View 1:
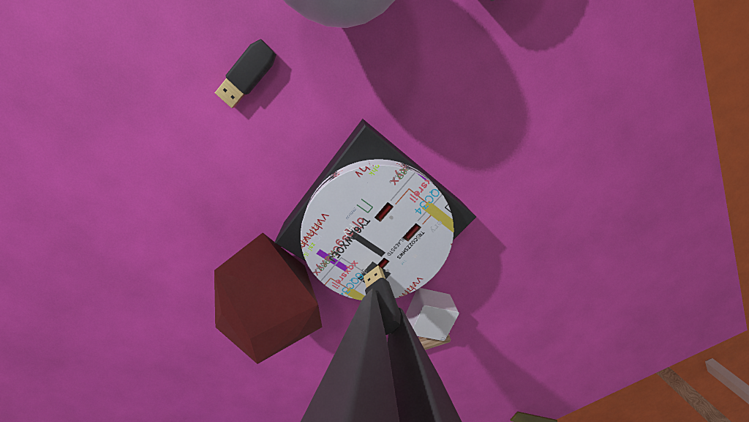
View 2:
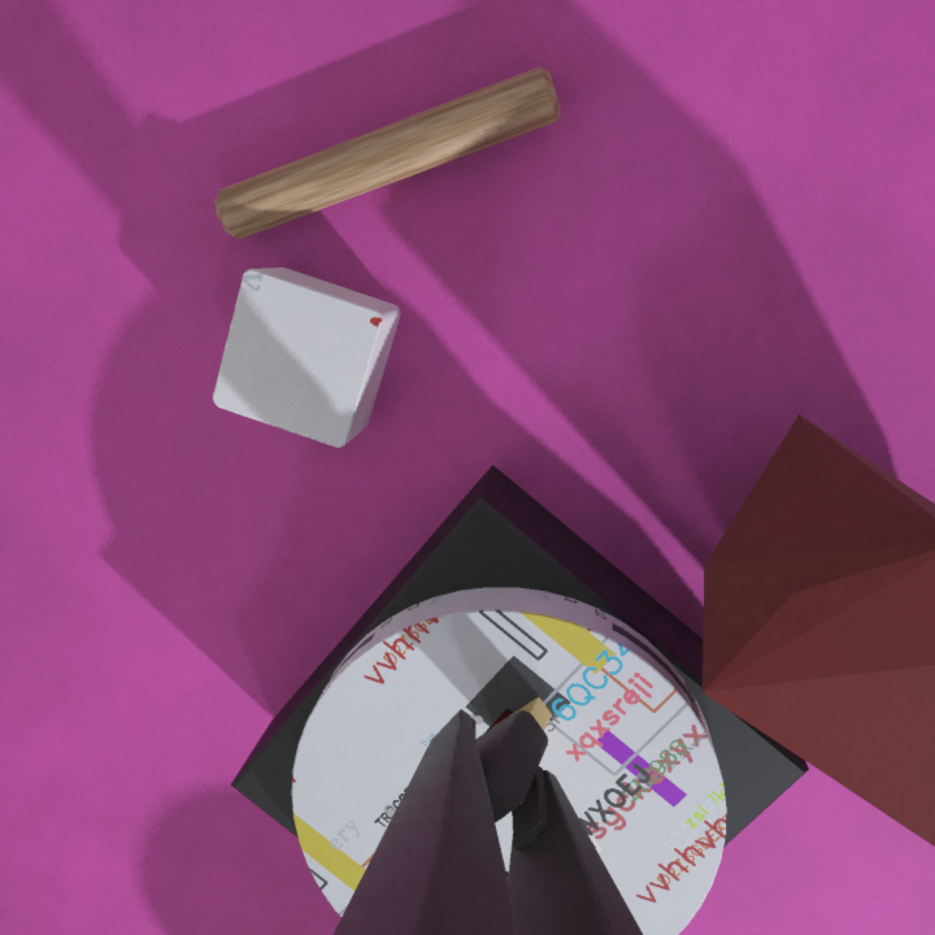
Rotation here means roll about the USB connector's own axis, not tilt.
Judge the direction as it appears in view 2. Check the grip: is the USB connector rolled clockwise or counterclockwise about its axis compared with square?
Clockwise
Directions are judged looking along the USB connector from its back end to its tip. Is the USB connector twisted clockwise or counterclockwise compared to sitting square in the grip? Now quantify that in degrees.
Clockwise, 12°
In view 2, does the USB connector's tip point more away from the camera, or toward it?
Away
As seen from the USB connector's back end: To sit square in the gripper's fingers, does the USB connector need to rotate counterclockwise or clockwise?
Counterclockwise
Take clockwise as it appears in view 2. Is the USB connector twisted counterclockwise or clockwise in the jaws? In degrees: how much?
Clockwise, 12°
